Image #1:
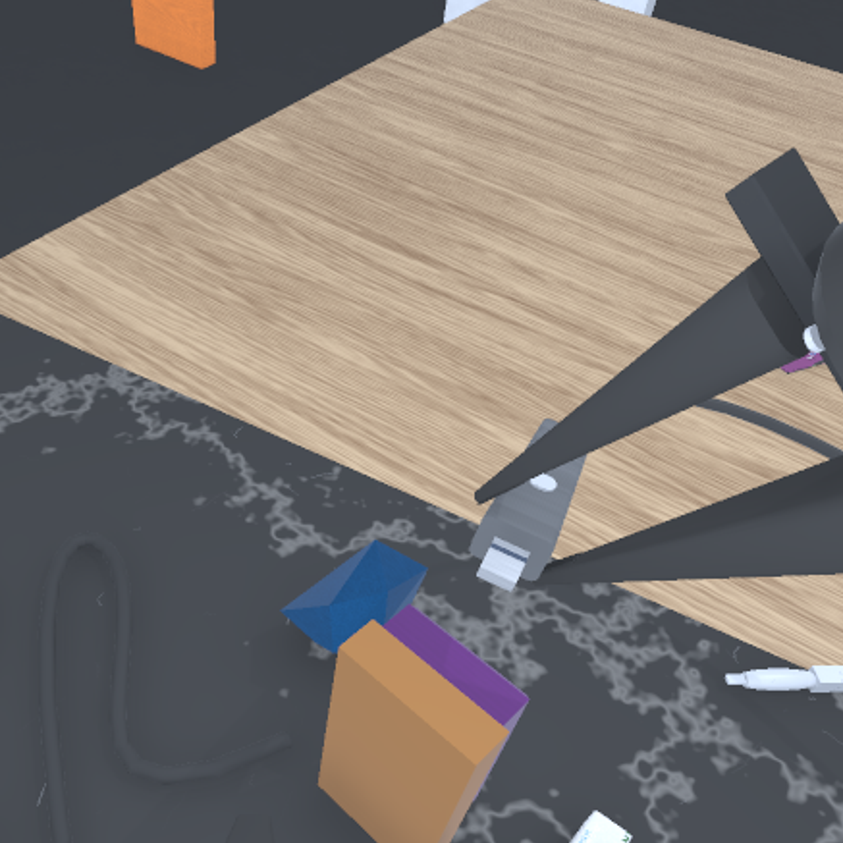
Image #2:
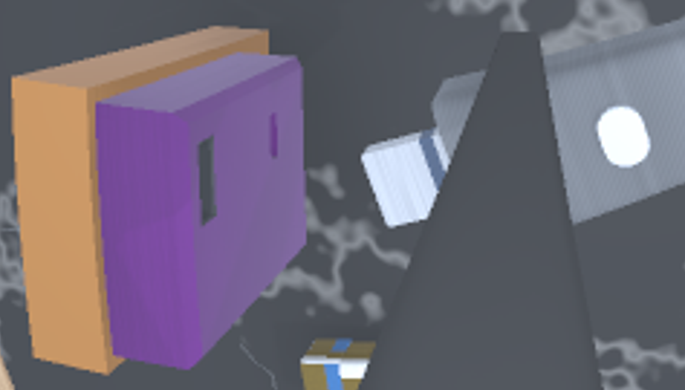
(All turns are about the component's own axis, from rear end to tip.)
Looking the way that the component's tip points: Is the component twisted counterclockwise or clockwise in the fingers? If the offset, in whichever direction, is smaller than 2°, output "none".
Clockwise
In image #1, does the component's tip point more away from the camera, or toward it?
Toward
